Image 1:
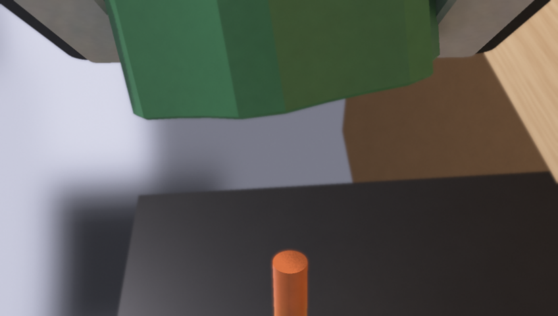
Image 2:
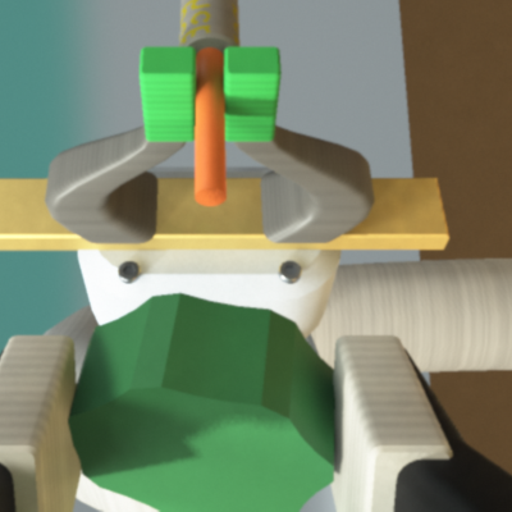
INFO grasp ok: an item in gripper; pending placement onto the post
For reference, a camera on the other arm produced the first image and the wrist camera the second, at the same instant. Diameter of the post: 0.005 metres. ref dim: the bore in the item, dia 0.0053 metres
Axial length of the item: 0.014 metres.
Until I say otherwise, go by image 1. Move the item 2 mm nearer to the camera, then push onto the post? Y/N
No. That move goes the wrong way. Tilt the item's rear end 8 deg to the right and 10 deg nearer to the camera, pivoting on its leading end. Move the item 2 mm further from the camera. Then push it straight on.
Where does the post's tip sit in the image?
[290, 261]
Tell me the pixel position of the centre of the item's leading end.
[286, 81]
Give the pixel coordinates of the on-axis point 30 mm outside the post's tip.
[287, 58]
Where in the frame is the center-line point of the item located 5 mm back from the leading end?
[279, 36]
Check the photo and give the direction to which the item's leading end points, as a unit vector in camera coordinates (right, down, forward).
[0.16, 0.94, 0.30]
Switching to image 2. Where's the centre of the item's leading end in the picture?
[210, 370]
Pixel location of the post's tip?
[210, 197]
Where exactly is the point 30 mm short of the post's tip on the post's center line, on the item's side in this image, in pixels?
[211, 378]
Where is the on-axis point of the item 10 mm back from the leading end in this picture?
[200, 435]
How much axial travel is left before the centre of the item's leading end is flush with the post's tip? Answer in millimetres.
28 mm
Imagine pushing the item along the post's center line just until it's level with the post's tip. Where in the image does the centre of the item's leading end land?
[209, 203]
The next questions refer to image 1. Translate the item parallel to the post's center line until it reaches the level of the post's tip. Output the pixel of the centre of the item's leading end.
[289, 270]
